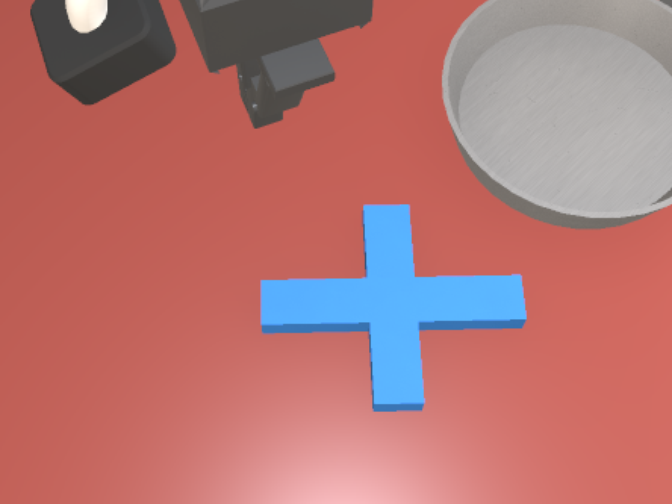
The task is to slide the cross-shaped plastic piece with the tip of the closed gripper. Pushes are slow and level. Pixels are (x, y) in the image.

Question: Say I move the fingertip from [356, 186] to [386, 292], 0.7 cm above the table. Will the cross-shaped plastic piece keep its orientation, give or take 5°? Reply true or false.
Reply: true
